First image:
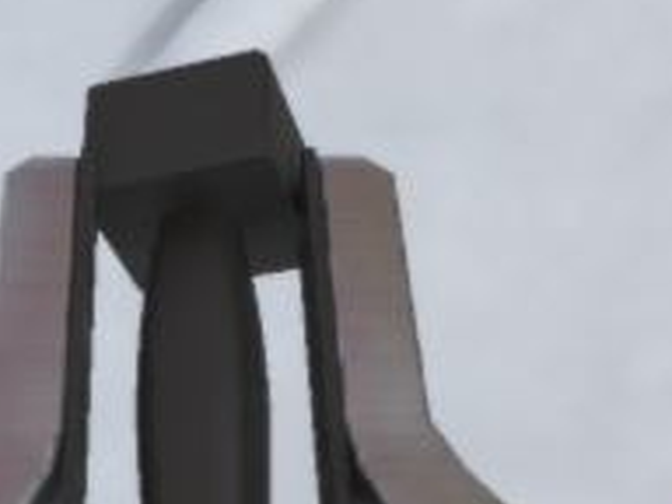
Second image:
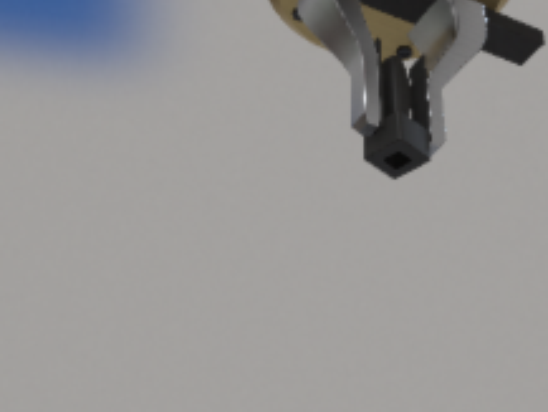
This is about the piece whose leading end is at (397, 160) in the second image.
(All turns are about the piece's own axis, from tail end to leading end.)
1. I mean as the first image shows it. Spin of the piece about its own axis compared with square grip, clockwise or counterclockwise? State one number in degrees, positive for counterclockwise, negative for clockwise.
19
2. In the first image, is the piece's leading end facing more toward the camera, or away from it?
away
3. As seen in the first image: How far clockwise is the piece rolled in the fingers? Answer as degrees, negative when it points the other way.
-19
